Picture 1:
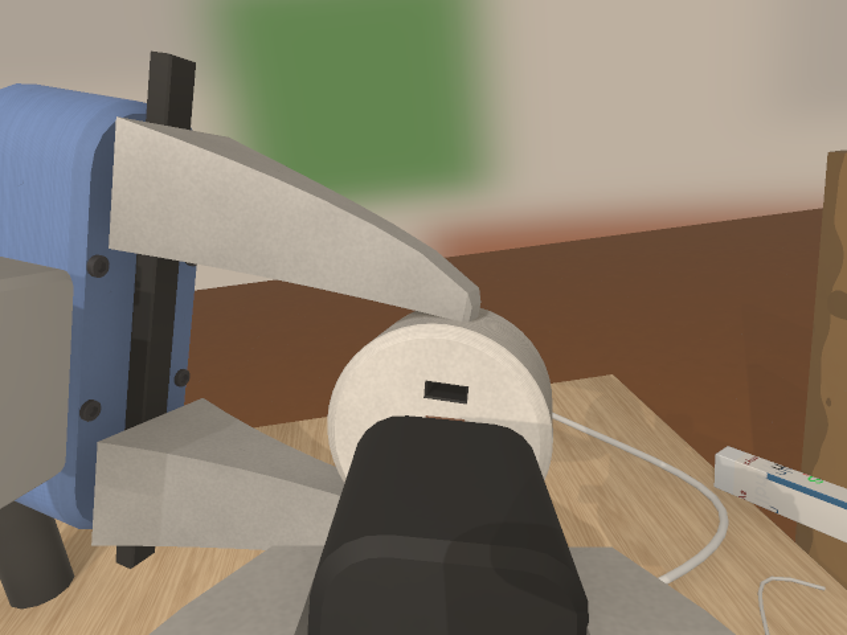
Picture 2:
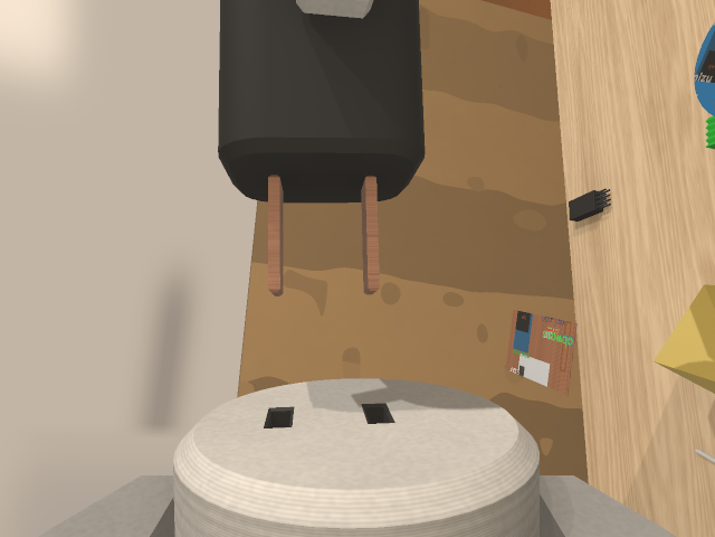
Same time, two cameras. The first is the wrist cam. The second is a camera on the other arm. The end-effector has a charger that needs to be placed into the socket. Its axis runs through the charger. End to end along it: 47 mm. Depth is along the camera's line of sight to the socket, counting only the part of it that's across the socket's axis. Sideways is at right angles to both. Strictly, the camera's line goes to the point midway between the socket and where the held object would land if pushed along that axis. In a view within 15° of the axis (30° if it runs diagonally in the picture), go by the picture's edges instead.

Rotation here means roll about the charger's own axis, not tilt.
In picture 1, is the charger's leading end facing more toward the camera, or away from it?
Away

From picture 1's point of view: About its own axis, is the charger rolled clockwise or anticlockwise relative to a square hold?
Clockwise
